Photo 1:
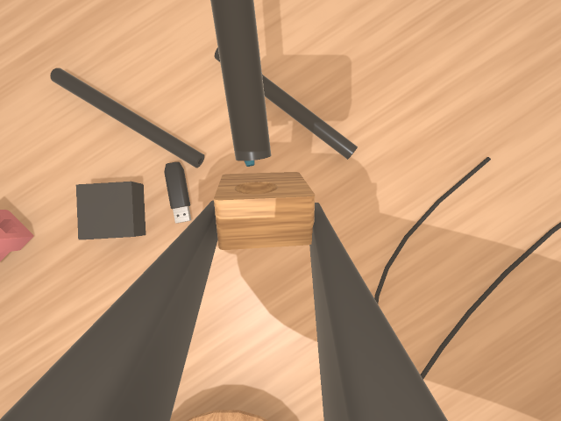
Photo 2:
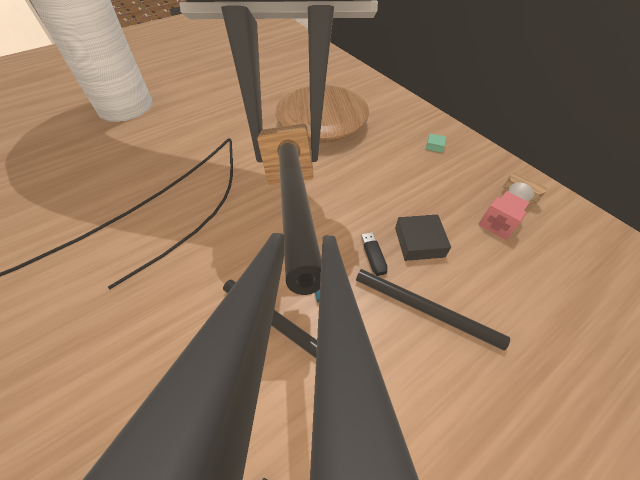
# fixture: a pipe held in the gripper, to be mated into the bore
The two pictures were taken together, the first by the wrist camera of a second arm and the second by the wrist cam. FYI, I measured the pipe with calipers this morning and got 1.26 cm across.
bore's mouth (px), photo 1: [256, 187]
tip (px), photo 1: [253, 157]
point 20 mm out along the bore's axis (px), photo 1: [253, 132]
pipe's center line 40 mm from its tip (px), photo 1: [235, 25]
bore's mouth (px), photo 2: [288, 151]
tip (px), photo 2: [288, 152]
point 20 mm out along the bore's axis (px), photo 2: [287, 160]
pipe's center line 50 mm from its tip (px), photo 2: [291, 179]
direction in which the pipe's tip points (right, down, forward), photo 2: [-0.13, -0.53, 0.84]
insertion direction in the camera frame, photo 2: [-0.04, -0.52, 0.85]
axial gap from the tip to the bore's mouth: 11.8 mm
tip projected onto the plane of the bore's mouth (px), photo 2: [289, 147]
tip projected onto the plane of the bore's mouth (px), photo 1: [254, 189]
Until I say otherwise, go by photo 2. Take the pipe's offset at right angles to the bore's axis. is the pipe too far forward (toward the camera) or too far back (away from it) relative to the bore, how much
too far forward, 2.7 mm
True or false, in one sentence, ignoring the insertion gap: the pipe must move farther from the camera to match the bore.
True, it must move farther from the camera.
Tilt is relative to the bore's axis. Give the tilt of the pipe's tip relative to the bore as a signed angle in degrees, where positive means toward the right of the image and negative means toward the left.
-5°
